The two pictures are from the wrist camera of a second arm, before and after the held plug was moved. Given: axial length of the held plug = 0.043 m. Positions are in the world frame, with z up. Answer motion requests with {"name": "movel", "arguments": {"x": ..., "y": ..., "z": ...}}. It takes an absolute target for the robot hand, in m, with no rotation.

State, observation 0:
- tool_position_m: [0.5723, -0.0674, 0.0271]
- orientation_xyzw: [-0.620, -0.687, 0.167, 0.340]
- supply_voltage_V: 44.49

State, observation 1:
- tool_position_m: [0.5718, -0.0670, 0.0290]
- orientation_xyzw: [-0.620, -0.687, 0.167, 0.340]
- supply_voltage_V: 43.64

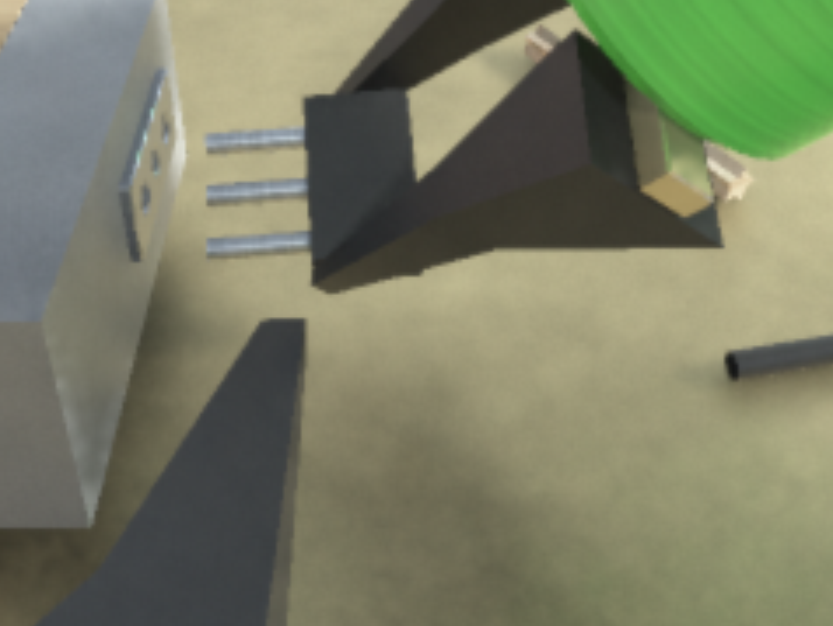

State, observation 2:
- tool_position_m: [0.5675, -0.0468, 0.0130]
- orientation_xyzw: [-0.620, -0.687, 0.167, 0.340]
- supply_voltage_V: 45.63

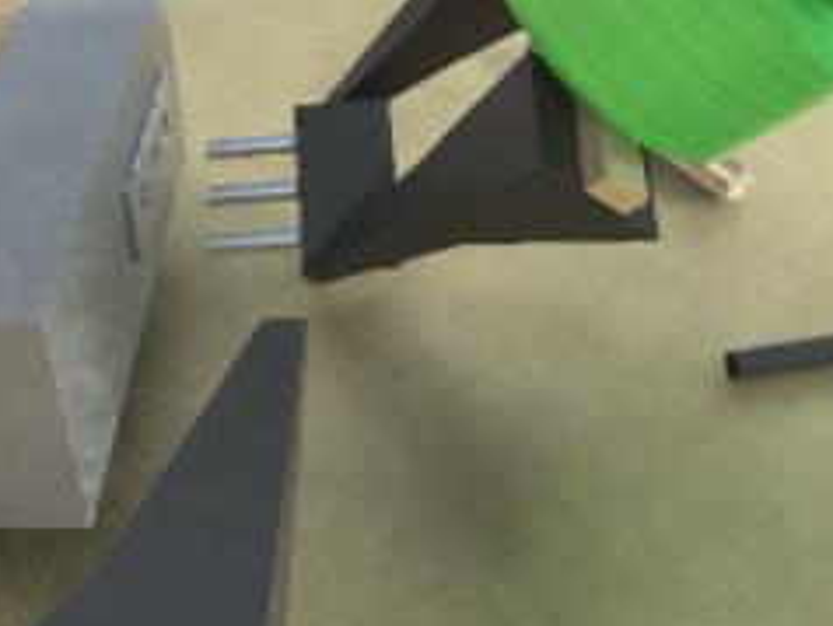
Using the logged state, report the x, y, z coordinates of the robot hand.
[0.5675, -0.0468, 0.0130]
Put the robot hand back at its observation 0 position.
{"name": "movel", "arguments": {"x": 0.5723, "y": -0.0674, "z": 0.0271}}
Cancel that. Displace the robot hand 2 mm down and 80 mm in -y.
{"name": "movel", "arguments": {"x": 0.5675, "y": -0.1268, "z": 0.0110}}
